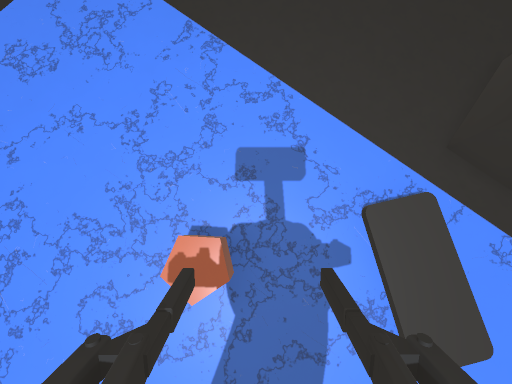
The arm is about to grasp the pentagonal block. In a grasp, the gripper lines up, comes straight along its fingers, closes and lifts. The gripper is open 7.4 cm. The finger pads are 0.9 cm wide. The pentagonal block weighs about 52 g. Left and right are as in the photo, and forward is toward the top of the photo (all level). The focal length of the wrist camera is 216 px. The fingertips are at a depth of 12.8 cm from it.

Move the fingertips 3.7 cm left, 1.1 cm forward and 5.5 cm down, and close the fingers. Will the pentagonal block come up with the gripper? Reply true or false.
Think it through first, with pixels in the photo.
Open fingertips: (170, 250) and (257, 250)
Their height above the table: 1.1 cm
Way in: clear.
The fingers overlap it by 2.5 cm from their tips.
Width at the pads: 4.7 cm
Once gripped, the pads press on it about 20° from head-on.
Weight: about 52 g
Center of mass: (201, 263)
The pads can hold that.
Answer: true
